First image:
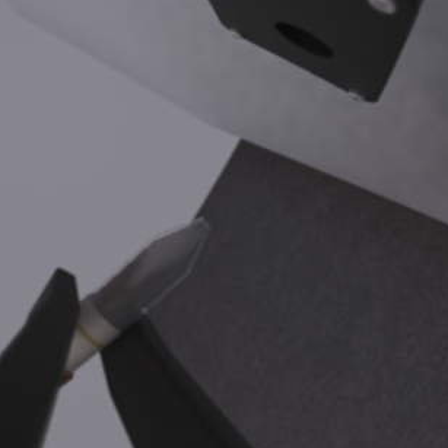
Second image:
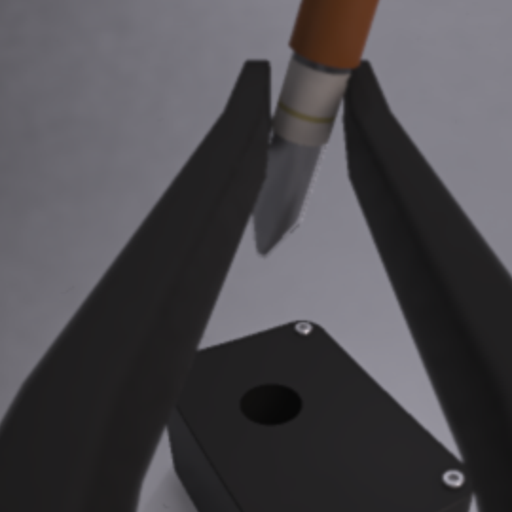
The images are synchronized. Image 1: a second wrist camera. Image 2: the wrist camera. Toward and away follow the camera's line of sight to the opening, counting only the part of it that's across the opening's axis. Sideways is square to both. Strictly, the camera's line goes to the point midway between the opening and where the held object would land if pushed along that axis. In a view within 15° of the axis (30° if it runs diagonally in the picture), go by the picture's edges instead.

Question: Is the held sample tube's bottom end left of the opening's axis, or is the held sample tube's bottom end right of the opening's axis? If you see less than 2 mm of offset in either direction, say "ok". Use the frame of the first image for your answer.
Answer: ok

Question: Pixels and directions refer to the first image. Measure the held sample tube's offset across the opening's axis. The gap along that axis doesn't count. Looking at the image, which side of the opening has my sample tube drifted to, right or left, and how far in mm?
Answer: Right, 0.6 mm

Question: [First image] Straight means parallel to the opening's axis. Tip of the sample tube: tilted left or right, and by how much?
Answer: Right by 15°

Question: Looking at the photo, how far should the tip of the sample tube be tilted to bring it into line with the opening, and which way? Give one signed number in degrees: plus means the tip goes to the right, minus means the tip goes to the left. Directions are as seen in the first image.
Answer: -15°

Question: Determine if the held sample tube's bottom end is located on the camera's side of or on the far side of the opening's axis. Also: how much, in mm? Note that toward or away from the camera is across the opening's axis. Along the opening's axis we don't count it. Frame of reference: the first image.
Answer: 0.5 mm to the far side
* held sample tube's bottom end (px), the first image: [206, 221]
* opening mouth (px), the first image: [304, 40]
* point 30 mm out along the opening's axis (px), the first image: [238, 161]
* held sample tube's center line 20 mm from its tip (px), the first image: [138, 284]
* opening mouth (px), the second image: [271, 404]
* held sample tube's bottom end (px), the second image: [261, 254]
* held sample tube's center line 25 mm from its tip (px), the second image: [293, 152]
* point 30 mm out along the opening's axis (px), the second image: [267, 309]
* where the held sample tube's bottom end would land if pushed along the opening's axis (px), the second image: [267, 403]
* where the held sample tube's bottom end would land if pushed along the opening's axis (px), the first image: [306, 42]

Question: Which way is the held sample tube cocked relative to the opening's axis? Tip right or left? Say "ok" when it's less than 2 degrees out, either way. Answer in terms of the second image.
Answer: left

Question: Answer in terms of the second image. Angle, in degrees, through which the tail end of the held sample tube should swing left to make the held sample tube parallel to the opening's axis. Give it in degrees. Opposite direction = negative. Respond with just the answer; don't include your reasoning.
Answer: 16
